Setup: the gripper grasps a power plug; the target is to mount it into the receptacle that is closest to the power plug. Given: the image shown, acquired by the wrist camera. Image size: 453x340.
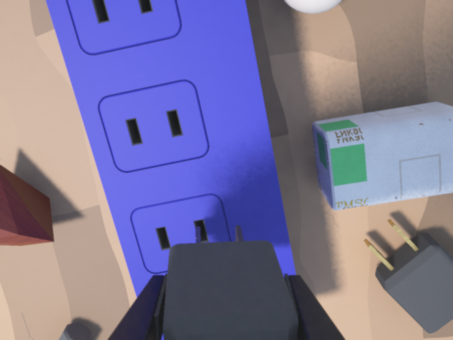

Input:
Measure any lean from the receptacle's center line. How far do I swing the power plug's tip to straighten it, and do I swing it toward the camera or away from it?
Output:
4.4°, away from the camera
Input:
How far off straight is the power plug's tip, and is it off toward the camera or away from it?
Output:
4.4°, toward the camera
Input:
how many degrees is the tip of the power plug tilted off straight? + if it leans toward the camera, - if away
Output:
+4.4°
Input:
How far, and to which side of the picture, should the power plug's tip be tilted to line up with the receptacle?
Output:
5.2° to the right
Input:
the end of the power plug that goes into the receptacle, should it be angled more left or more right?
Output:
right
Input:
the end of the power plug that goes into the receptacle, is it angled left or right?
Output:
left
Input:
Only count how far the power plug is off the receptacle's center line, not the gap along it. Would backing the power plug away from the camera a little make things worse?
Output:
No
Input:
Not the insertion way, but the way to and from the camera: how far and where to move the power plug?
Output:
3.8 mm farther from the camera
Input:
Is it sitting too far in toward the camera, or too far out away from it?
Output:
Too far in toward the camera
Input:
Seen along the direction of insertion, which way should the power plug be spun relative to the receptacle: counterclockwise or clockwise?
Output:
It should be spun counterclockwise.
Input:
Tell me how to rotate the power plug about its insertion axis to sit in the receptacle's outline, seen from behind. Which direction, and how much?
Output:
Counterclockwise, 11.8 degrees
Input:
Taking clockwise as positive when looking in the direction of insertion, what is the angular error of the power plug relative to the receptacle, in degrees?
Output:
11.8°
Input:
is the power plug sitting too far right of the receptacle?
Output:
yes
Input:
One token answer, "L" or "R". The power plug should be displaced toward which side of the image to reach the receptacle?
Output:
L
